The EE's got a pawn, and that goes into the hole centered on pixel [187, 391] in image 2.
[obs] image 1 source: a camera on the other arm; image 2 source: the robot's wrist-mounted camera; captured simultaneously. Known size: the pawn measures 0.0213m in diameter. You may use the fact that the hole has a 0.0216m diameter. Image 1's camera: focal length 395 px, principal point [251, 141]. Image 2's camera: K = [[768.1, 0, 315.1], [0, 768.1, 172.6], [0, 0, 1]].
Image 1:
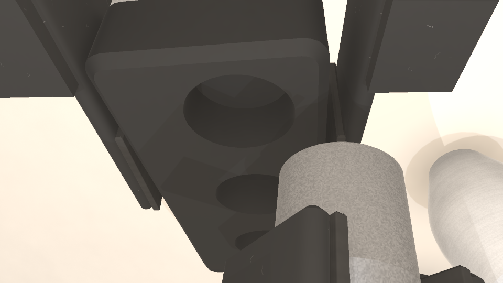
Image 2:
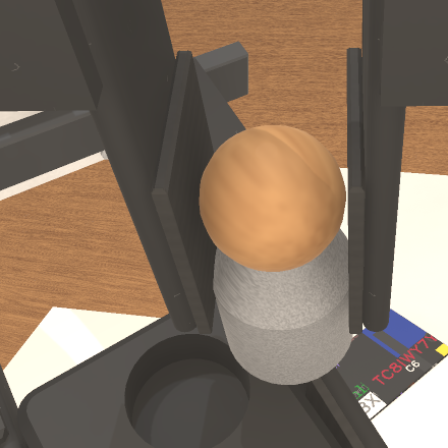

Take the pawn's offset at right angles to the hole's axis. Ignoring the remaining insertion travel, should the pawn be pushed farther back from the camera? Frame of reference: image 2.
No.

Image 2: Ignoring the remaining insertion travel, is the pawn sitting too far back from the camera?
Yes.

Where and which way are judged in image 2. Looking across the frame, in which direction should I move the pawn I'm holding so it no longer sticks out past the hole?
To the left.

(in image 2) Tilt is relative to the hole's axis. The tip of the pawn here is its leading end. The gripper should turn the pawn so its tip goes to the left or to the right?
So the tip goes to the left.

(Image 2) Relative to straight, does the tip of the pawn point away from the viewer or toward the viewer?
toward

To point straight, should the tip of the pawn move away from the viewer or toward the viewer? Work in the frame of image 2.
away
